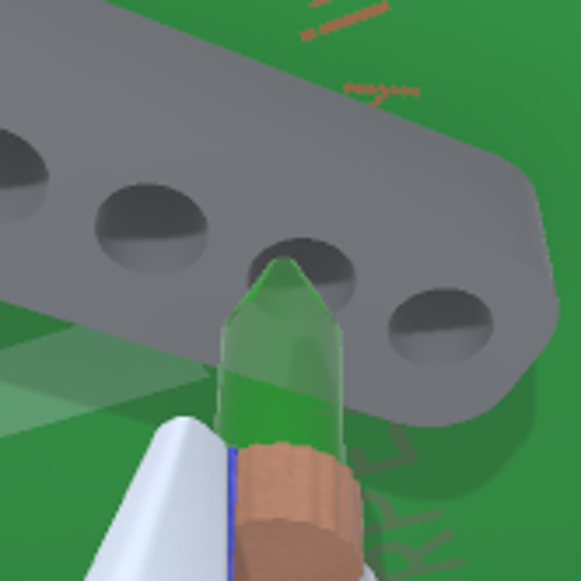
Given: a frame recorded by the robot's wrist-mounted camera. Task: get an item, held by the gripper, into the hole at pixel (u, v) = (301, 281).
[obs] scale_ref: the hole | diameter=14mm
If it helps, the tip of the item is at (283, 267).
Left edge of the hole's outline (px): (246, 281)
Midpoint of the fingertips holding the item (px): (273, 501)
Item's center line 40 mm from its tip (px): (276, 553)
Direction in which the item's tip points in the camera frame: [0.01, -0.78, 0.62]
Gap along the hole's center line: 11.8 mm
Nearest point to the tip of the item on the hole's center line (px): (302, 345)
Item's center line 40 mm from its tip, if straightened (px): (281, 546)
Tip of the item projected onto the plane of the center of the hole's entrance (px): (284, 203)
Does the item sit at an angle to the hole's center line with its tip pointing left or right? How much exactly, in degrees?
Right, 1 deg
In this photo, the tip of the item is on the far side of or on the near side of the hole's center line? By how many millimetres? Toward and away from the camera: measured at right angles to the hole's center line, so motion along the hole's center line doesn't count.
Near side, 12.3 mm
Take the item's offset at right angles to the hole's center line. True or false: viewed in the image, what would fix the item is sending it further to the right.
True
